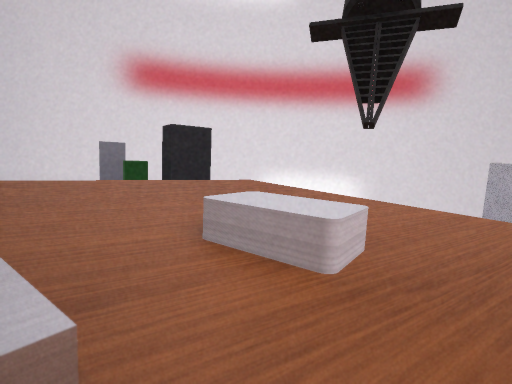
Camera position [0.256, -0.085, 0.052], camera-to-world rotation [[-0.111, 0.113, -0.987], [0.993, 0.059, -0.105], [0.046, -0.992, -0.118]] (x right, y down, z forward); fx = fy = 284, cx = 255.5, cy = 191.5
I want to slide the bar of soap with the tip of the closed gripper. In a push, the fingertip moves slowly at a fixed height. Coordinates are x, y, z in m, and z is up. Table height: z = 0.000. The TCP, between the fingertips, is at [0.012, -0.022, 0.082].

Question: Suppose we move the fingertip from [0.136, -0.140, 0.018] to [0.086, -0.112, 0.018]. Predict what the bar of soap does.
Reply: It slides, and turns clockwise by about 15° (seen from above).
